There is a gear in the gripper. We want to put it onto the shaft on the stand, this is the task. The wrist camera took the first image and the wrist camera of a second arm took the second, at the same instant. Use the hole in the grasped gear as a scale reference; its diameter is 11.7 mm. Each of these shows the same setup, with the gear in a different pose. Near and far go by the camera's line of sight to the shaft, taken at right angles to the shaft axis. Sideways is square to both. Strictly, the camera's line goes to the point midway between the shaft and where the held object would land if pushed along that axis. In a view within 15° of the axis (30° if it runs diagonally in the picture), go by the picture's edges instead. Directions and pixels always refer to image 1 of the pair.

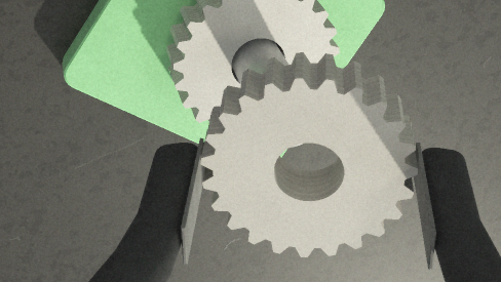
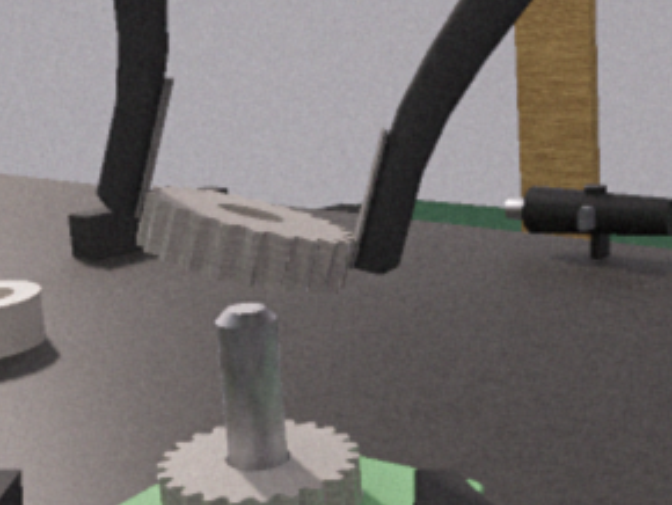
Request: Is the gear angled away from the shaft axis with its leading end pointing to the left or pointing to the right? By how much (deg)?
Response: right, 17°
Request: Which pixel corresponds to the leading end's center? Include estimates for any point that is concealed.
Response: [309, 143]
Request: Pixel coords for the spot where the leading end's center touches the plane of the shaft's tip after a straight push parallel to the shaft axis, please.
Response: [295, 119]

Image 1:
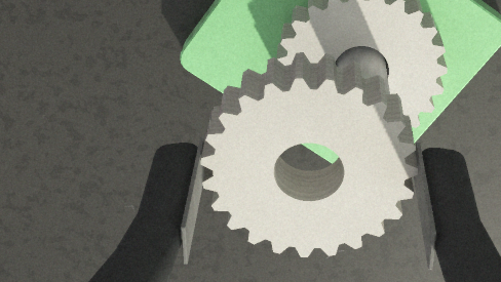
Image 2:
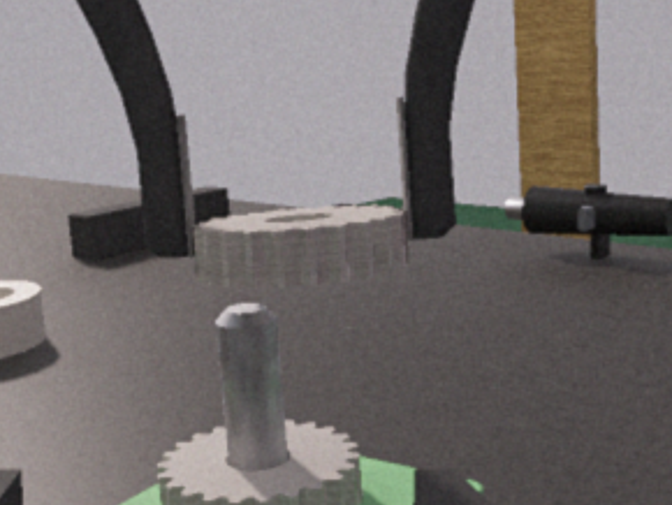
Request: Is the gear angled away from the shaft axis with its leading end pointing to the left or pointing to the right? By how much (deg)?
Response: 0°
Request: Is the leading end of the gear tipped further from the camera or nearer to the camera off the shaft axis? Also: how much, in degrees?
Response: nearer, 4°
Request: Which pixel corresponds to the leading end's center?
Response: [309, 143]
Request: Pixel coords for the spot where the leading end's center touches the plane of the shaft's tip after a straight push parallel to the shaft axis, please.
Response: [309, 125]

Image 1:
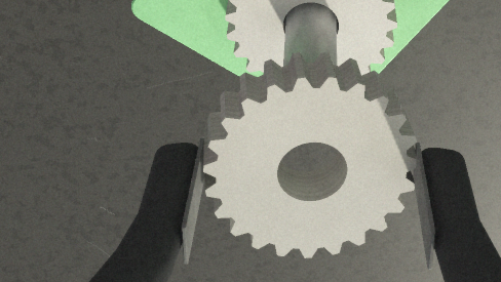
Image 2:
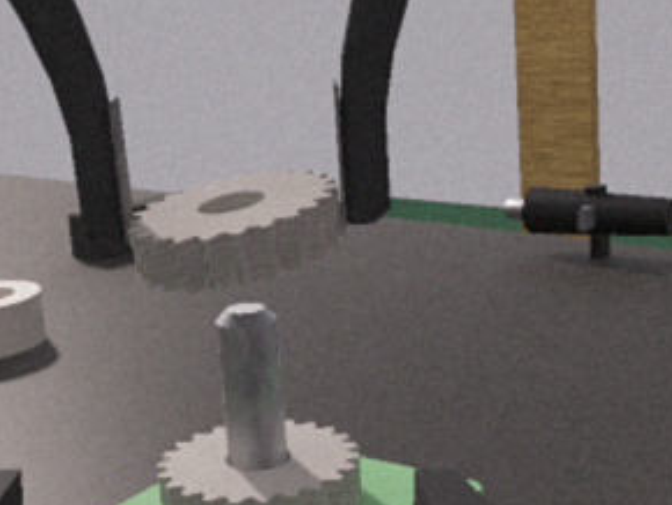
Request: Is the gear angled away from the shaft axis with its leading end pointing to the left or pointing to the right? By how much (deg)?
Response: left, 7°
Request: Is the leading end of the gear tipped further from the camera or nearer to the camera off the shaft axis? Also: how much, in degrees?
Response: further, 8°
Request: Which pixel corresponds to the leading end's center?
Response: [306, 143]
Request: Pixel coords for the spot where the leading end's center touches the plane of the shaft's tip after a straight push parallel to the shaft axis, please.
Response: [307, 107]
